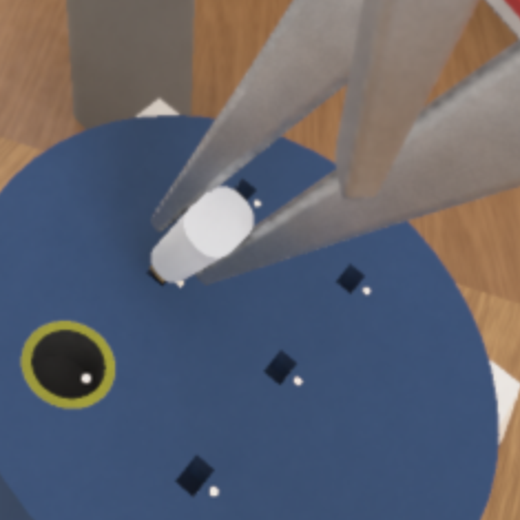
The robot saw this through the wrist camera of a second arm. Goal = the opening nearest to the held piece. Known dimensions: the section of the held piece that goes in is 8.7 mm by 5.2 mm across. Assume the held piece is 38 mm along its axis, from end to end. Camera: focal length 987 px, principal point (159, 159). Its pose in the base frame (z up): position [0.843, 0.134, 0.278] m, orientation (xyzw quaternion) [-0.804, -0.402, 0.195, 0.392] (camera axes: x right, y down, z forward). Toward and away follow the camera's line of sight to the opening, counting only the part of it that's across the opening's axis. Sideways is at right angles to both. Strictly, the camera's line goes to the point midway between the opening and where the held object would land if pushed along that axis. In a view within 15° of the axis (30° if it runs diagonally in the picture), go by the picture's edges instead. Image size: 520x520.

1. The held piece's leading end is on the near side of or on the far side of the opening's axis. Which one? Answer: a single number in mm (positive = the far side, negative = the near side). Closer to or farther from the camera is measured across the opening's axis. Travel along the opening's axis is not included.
-0.1

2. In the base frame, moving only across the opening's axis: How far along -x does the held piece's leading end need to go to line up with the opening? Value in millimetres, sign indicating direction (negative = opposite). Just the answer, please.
0.0

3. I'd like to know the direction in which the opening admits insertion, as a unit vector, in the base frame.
[-0.34, -0.11, -0.94]

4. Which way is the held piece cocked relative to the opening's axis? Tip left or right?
Left

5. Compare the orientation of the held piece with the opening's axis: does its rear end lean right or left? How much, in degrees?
Right, 9°

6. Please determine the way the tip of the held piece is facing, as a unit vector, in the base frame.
[-0.56, 0.02, -0.83]

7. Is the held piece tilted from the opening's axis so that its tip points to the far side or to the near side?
Far side

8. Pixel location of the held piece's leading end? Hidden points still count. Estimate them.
(166, 265)

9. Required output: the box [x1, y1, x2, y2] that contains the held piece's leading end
[149, 248, 182, 282]

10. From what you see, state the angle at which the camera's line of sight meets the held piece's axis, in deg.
25°

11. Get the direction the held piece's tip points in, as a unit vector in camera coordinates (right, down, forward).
[-0.32, 0.36, 0.87]

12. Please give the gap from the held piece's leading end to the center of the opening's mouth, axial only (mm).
2.3 mm

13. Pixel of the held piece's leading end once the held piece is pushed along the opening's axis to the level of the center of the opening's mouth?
(163, 269)
